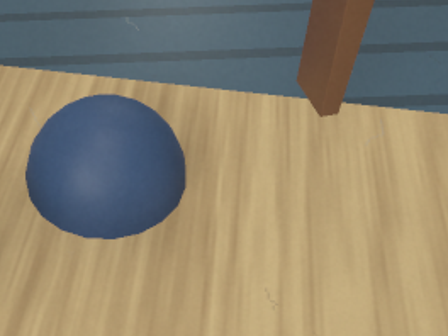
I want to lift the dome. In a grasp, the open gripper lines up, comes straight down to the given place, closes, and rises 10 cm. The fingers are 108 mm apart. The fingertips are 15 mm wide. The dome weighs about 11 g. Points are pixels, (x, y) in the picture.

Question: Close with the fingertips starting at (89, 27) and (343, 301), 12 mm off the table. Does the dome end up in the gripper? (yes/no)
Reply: no
